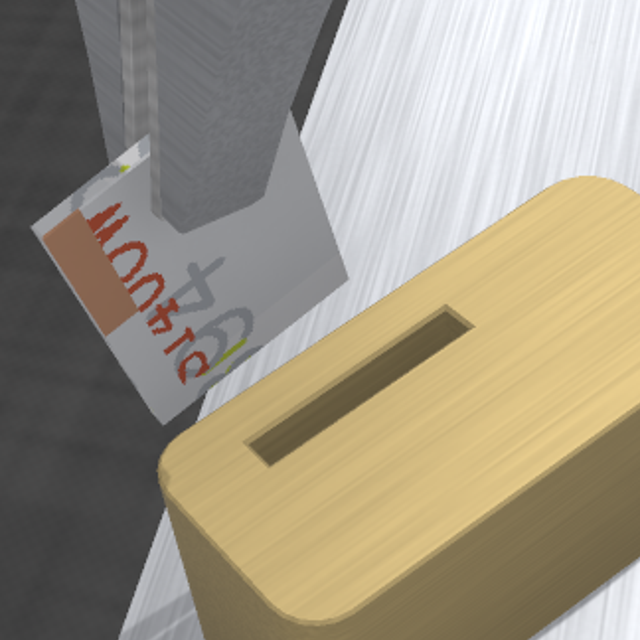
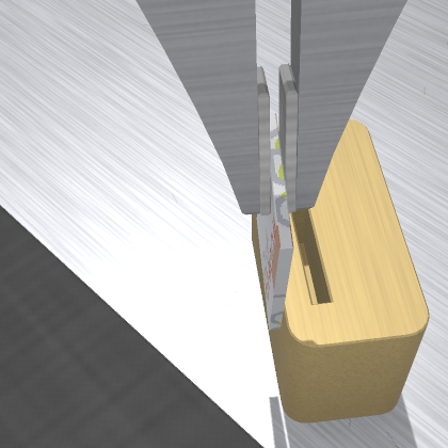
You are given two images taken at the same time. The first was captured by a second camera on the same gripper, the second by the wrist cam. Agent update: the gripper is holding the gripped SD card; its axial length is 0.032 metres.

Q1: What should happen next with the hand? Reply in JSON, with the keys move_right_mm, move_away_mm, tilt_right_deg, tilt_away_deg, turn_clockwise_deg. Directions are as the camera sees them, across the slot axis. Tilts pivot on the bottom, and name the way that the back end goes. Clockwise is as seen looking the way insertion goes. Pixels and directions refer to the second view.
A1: {"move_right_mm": 7.9, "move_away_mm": 8.0, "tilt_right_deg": -2, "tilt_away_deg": 11, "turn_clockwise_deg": -2}
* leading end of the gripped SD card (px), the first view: (250, 347)
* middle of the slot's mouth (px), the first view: (359, 383)
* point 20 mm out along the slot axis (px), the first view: (350, 241)
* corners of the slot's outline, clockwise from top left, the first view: (247, 442), (445, 307), (469, 326), (269, 463)
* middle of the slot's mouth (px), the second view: (309, 250)
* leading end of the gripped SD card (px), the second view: (268, 272)
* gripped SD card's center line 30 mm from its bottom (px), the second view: (277, 185)
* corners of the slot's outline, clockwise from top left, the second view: (290, 205), (307, 203), (331, 300), (313, 303)
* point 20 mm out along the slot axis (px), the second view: (317, 178)
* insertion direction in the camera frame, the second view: [0.06, 0.53, 0.85]
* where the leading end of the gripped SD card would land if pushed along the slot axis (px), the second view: (267, 280)
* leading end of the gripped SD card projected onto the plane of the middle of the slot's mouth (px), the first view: (253, 362)
